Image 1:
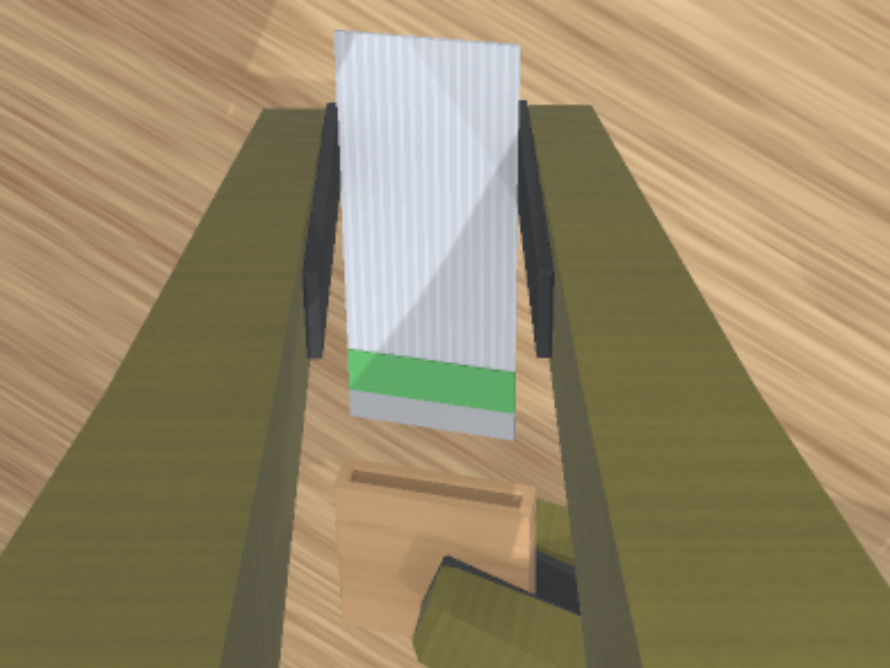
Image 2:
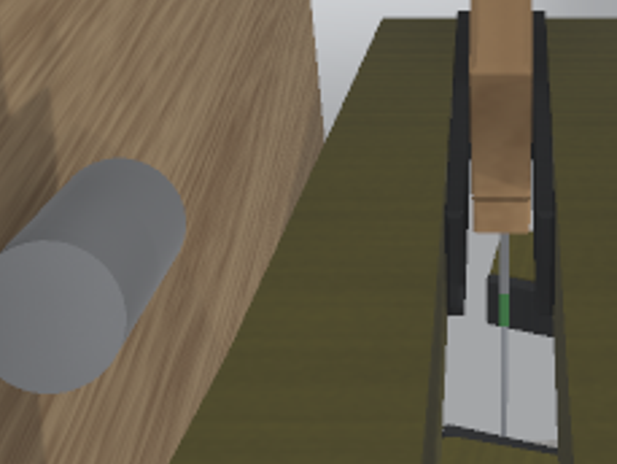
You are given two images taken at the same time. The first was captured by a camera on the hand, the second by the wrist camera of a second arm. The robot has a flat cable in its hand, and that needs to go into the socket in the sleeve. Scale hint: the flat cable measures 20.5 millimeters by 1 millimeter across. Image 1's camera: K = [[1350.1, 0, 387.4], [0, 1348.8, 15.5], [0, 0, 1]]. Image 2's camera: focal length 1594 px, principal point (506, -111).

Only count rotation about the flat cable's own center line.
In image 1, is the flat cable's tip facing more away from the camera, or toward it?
Away
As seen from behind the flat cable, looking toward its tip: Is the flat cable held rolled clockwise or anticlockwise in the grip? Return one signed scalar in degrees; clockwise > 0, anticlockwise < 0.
13.4
